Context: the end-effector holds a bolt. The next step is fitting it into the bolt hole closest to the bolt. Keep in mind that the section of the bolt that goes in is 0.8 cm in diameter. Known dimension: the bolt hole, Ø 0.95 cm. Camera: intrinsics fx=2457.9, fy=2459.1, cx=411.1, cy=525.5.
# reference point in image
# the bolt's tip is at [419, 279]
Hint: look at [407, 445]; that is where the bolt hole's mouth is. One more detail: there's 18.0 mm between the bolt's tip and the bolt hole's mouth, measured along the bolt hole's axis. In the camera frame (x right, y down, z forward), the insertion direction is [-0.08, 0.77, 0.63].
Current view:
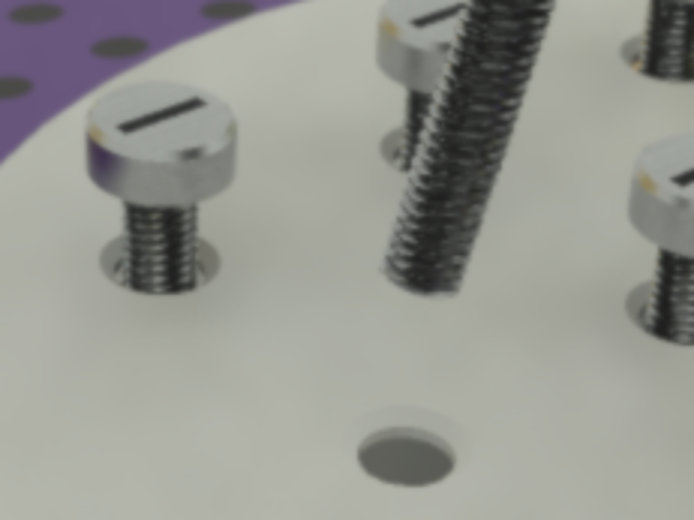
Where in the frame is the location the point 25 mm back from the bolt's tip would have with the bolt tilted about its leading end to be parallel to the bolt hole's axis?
[442, 32]
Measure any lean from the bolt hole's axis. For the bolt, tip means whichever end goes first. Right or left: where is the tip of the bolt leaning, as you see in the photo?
left
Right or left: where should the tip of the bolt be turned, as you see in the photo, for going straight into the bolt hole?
right
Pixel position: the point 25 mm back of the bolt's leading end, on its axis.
[501, 24]
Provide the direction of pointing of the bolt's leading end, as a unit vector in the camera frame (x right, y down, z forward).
[-0.28, 0.83, 0.49]
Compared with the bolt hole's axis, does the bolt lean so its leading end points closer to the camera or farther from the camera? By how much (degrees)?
closer, 9°
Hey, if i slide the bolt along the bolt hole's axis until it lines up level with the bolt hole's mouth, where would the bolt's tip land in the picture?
[404, 436]
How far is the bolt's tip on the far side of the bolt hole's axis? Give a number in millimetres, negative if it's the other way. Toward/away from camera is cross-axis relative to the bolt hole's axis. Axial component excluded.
+1
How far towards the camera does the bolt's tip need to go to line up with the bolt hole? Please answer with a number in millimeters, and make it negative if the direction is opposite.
+1
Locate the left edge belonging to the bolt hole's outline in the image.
[358, 440]
